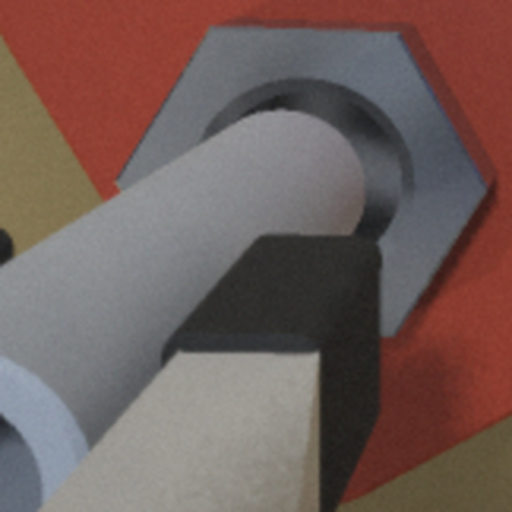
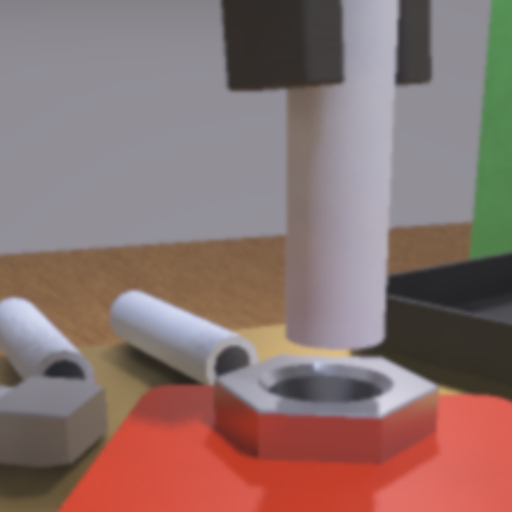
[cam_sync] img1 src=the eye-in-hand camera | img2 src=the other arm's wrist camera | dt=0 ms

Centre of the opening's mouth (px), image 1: [303, 185]
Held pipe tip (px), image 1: [282, 189]
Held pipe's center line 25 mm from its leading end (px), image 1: [203, 257]
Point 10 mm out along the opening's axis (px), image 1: [277, 207]
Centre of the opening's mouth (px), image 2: [325, 381]
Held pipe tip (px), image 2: [334, 336]
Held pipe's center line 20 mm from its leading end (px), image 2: [337, 219]
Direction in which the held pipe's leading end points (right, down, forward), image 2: [0.00, 0.91, 0.41]
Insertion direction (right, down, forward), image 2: [-0.01, 0.91, 0.41]
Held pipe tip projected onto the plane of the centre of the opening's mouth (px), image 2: [332, 383]
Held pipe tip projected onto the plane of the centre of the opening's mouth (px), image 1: [303, 172]
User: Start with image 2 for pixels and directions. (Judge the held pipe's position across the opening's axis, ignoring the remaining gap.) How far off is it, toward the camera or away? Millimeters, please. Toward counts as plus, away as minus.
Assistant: +0.9 mm
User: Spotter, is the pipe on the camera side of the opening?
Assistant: Yes
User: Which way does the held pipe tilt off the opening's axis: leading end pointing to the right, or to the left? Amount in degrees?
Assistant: 0°
